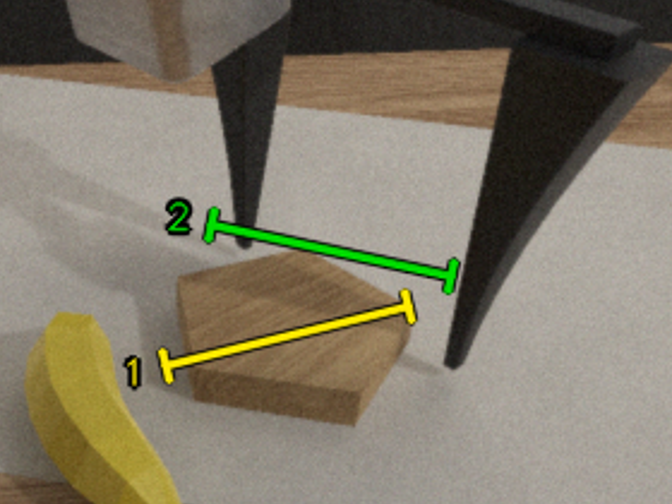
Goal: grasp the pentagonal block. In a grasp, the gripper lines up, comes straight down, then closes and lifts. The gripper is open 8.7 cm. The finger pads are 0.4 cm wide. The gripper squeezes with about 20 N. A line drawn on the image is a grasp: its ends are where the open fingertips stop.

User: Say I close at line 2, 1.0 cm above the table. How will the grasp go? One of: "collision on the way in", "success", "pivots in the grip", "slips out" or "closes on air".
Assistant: closes on air
